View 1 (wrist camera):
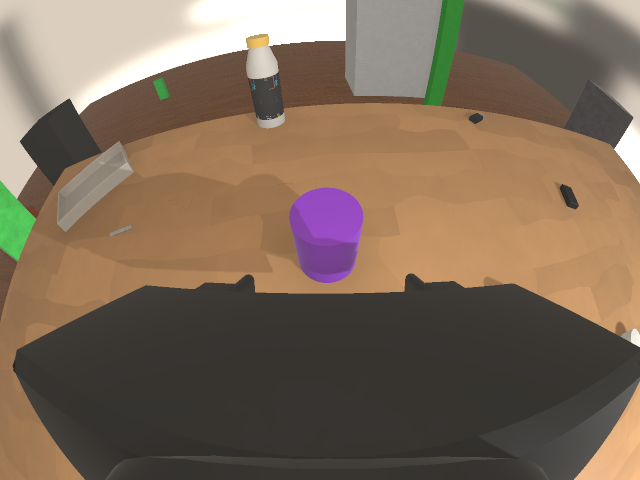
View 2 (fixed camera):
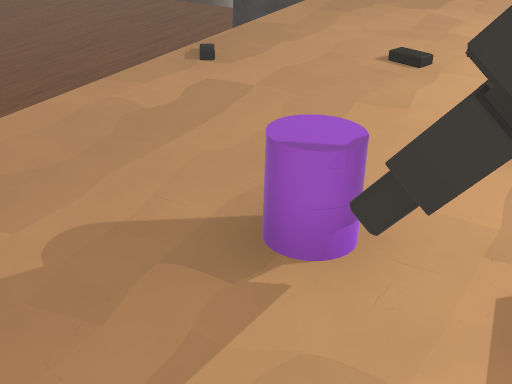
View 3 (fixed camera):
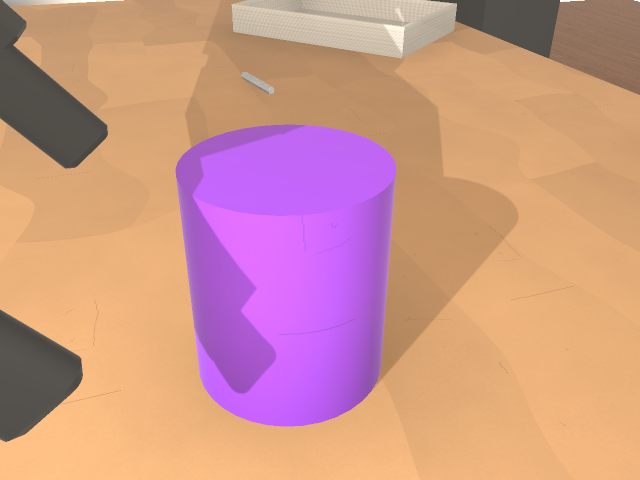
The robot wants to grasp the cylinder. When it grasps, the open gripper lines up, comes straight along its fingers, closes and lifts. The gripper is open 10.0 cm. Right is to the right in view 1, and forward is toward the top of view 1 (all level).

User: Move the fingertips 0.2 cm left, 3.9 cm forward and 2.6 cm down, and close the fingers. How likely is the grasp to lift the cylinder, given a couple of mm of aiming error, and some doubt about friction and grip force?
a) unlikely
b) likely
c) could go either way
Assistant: c

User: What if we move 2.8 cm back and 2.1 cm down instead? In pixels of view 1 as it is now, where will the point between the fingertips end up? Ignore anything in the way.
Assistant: (330, 335)

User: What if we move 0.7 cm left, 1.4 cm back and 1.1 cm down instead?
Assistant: (320, 313)
